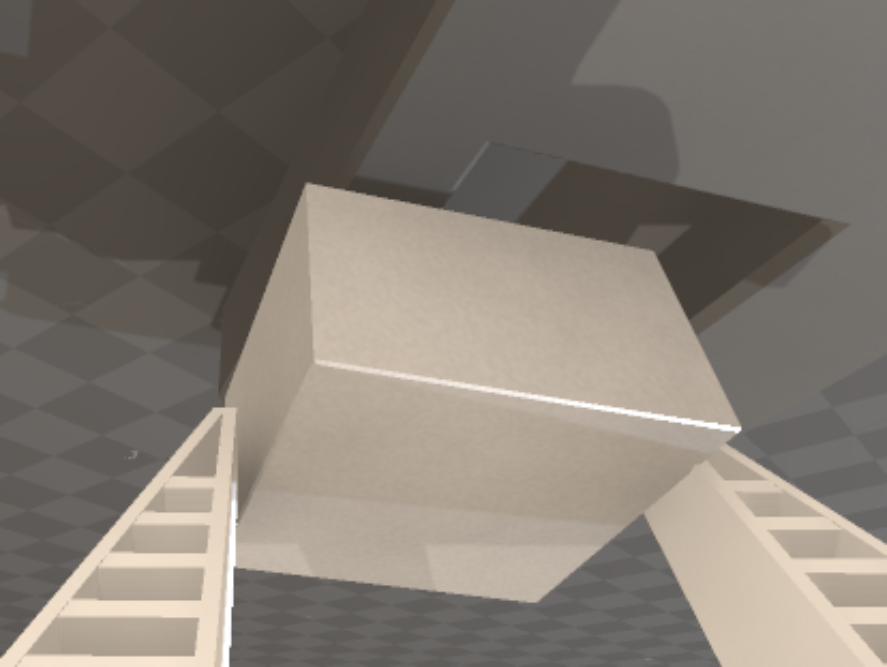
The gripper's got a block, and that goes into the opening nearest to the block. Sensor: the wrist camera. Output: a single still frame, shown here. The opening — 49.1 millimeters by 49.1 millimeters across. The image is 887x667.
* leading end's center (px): [417, 329]
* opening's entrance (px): [560, 297]
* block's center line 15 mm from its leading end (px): [433, 427]
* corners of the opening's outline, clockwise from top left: [492, 153], [829, 229], [606, 393], [344, 351]
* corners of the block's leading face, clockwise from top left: [305, 180], [652, 249], [497, 437], [225, 395]
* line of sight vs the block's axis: 52.4°
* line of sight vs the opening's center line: 59.1°
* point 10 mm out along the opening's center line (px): [577, 358]
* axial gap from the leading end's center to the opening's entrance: 8 mm
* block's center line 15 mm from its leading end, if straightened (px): [431, 435]
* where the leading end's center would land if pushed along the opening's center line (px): [410, 281]

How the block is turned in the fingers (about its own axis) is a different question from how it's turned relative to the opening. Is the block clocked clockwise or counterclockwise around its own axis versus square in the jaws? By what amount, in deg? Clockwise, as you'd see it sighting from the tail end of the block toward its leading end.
14.3° clockwise

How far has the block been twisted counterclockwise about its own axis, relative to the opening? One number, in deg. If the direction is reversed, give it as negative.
2.6

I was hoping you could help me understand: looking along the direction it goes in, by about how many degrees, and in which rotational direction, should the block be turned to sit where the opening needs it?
2.6° clockwise

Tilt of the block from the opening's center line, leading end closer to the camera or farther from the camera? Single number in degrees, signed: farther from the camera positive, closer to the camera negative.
7.2

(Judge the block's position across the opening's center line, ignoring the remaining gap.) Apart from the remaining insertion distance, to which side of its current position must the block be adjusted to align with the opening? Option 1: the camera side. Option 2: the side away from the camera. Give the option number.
2

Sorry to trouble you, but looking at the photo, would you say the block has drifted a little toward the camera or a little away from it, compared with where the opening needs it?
toward

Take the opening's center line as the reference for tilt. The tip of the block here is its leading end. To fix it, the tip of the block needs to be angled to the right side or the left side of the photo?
It needs to be angled to the right side.
